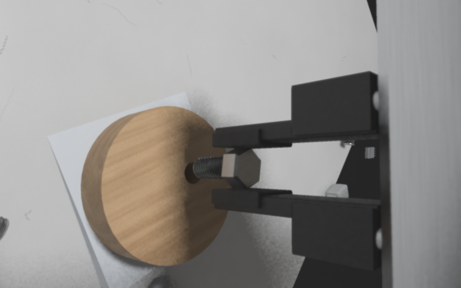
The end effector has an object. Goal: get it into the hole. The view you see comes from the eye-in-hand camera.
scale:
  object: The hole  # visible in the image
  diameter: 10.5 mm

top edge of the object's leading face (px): [200, 157]

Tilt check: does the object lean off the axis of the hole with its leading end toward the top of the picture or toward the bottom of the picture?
up
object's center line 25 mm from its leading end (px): [240, 167]
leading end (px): [200, 167]
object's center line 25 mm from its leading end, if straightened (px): [240, 165]
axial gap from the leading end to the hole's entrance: 7.1 mm
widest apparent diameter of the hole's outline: 22 px
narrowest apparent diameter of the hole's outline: 17 px
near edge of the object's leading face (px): [192, 168]
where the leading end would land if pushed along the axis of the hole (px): [191, 168]
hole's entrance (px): [193, 173]
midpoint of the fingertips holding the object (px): [229, 168]
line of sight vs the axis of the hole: 39.1°
